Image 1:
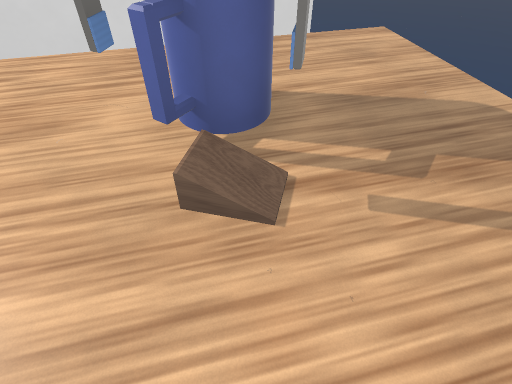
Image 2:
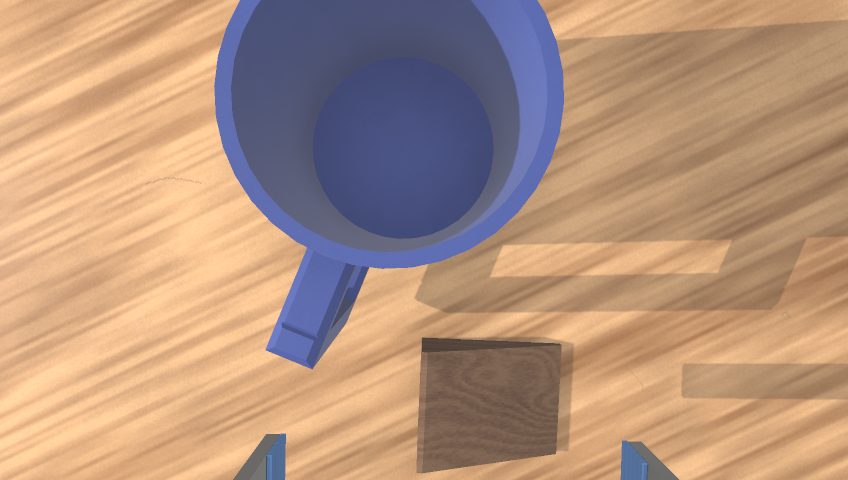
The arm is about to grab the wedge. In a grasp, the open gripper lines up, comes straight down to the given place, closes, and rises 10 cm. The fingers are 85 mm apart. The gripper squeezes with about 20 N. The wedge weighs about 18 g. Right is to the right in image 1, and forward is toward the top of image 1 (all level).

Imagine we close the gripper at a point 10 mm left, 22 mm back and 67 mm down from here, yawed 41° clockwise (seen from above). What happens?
It slips out as the fingers close.
